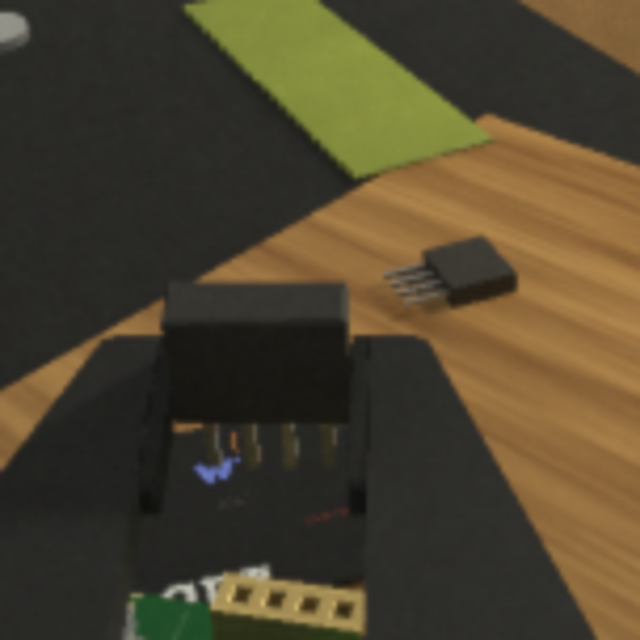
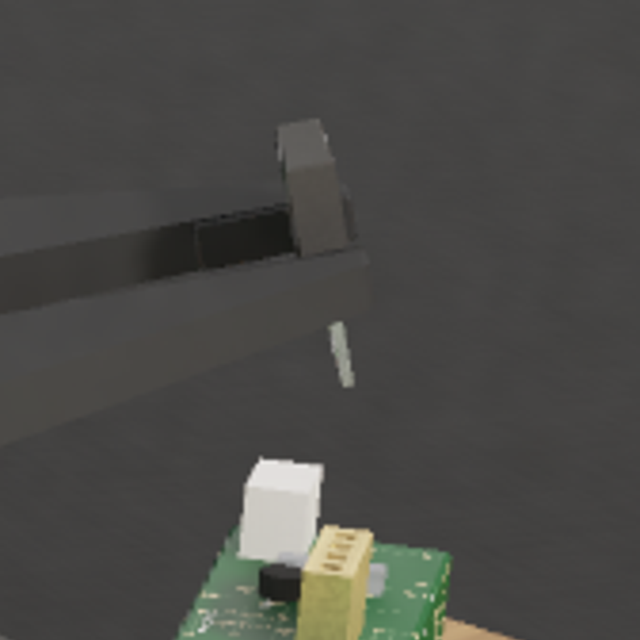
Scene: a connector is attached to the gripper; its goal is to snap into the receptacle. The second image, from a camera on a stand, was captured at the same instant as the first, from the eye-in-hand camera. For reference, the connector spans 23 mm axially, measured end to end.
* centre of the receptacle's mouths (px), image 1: (291, 601)
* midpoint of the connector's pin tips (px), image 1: (272, 463)
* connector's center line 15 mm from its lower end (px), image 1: (261, 360)
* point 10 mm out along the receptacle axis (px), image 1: (283, 522)
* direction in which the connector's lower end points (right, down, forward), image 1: [0.00, 0.77, 0.64]
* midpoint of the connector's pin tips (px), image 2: (342, 367)
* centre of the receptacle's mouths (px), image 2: (338, 551)
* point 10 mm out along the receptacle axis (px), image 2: (349, 452)
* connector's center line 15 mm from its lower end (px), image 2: (316, 219)
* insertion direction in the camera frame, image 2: [-0.04, 0.93, 0.37]
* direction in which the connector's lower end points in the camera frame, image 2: [0.23, 0.90, 0.37]
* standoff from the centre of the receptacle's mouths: 18.3 mm
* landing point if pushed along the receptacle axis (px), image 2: (322, 549)
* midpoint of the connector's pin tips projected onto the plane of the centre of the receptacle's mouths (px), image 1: (286, 613)

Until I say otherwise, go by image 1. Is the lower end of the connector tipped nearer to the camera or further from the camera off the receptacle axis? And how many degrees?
16 degrees further

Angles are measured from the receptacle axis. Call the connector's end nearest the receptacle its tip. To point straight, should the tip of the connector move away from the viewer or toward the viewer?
toward

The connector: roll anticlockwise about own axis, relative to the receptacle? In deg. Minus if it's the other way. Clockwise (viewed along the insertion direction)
13

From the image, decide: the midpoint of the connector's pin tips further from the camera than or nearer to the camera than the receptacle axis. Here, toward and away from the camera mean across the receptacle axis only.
nearer

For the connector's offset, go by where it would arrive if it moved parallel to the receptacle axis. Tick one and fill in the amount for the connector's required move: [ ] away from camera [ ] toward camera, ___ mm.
Away from camera, 1.4 mm

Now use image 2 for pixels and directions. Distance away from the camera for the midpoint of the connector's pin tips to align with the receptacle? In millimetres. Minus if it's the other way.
-0.2
